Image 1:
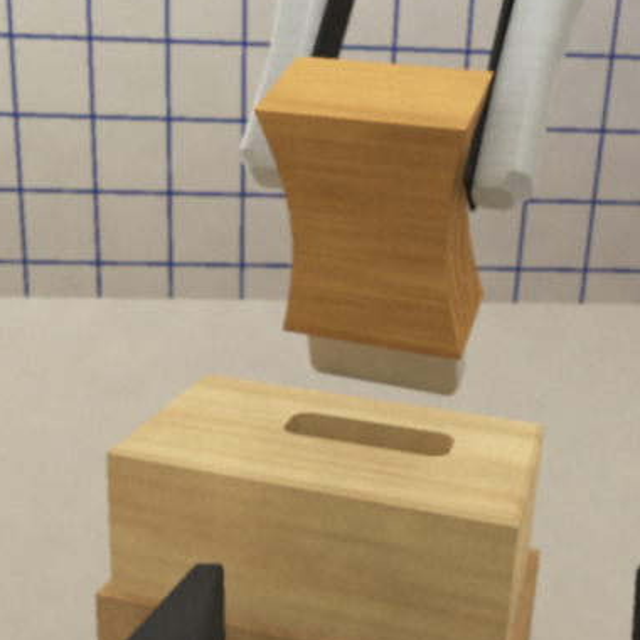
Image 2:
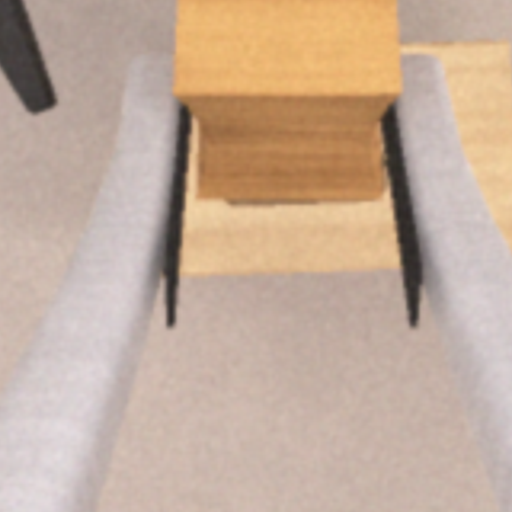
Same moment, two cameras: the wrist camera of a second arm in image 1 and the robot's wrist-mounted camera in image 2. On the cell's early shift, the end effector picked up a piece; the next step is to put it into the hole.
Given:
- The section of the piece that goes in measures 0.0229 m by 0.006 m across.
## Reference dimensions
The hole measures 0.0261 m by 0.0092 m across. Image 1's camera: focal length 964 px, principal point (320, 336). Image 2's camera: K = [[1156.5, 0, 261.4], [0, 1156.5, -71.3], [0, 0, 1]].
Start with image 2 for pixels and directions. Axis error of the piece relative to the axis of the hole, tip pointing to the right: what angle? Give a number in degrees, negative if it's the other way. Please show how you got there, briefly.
Tip at (289, 177)
30 mm back along its center line: (288, 91)
If it were straight, that would be at (294, 187)
The difference has a component of 6.1 px to the left
At about 8.07 px/mm, that's 6.1 / 8.07 = 0.8 mm
Its back end leans asin(0.8 / 30) = 2° that way, so its tip points to the right
Final answer: +2
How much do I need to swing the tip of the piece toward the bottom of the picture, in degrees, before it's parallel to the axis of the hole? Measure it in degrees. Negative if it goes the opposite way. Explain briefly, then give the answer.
Tip at (289, 177)
30 mm back along its center line: (288, 91)
If it were straight, that would be at (294, 187)
The difference has a component of 95.4 px toward the top of the picture
At about 8.2 px/mm, that's 95.4 / 8.2 = 11.6 mm
Its back end leans asin(11.6 / 30) = 23° that way, so its tip points toward the bottom of the picture
Final answer: -23
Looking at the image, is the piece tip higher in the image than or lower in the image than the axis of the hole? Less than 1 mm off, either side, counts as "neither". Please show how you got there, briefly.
Tip at (289, 177), hole at (302, 174)
Gap along the axis ≈ 10.5 mm
Pushed straight in, it lands at (287, 175)
Its miss has a component of 0.7 px toward the bottom of the picture
Scale that way ≈ 6.53 px/mm
Offset = 0.7 / 6.53 = 0.1 mm
Final answer: neither
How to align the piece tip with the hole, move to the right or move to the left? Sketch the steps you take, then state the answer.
Tip at (289, 177), hole at (302, 174)
Gap along the axis ≈ 10.5 mm
Pushed straight in, it lands at (287, 175)
Its miss has a component of 14.5 px to the left
Scale that way ≈ 6.39 px/mm
Offset = 14.5 / 6.39 = 2.3 mm
Final answer: right
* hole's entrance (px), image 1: (368, 433)
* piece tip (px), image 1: (386, 371)
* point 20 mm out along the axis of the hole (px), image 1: (375, 308)
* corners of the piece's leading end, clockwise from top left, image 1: (324, 347), (462, 371), (453, 397), (312, 371)
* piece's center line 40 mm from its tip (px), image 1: (376, 131)
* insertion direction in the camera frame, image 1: [-0.04, 0.95, 0.31]
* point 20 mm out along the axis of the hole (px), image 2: (307, 179)
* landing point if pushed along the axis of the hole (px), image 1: (382, 435)
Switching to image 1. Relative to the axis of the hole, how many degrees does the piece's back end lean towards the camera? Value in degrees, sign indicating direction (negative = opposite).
+22
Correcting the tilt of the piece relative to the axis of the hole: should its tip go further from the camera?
no
